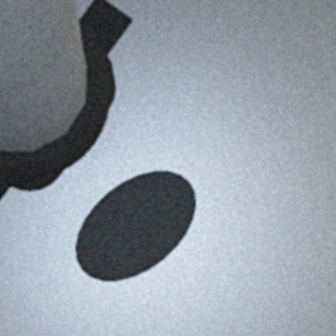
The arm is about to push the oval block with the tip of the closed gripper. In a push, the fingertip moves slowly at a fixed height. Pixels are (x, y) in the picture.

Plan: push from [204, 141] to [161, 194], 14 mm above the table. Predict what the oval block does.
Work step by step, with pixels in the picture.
In the picture, it goes mostly down.
The center of mass is at [136, 226].
The push's line passes through the center of mass.
Pushing down, through the center of mass, slides it with almost no turn.
Answer: It slides along with almost no turn.
